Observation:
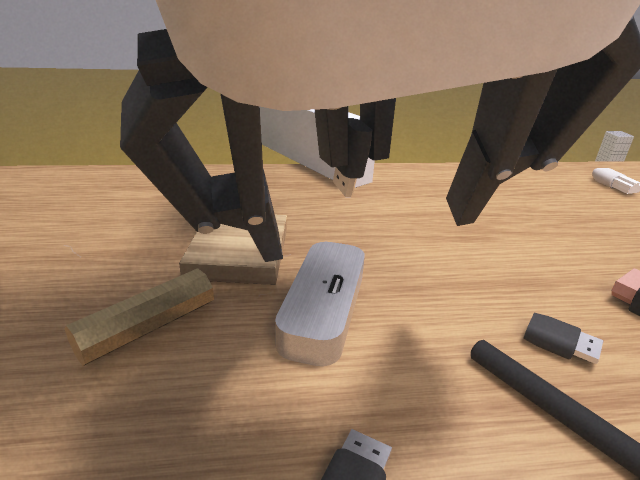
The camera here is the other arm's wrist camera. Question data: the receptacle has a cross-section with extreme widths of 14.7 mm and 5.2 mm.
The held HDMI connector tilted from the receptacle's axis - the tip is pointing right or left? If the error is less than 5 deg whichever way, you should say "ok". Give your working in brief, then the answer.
Tip at (343, 189)
20 mm back along its center line: (353, 144)
If it were straight, that would be at (347, 143)
The difference has a component of 6.2 px right
At about 2.53 px/mm, that's 6.2 / 2.53 = 2.5 mm
Its top leans asin(2.5 / 20) = 7° that way, so its tip points left
Answer: Left
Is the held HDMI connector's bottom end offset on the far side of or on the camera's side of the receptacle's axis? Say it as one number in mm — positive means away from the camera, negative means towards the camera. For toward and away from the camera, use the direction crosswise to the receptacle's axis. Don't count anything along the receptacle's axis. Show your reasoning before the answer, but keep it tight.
Tip at (343, 189), receptacle at (336, 284)
Gap along the axis ≈ 45.1 mm
Pushed straight in, it lands at (336, 277)
Its miss has a component of 6.7 px away from the camera
Scale that way ≈ 1.25 px/mm
Offset = 6.7 / 1.25 = 5.4 mm
Answer: 5.4
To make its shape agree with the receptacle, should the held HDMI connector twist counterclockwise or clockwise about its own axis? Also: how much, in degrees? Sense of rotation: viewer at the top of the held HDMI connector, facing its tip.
34 deg clockwise
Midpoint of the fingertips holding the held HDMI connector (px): (354, 157)
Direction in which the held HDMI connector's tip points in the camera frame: [-0.16, 0.84, 0.53]
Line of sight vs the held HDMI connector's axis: 65 deg
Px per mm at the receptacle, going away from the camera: 1.3
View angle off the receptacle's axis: 54 deg
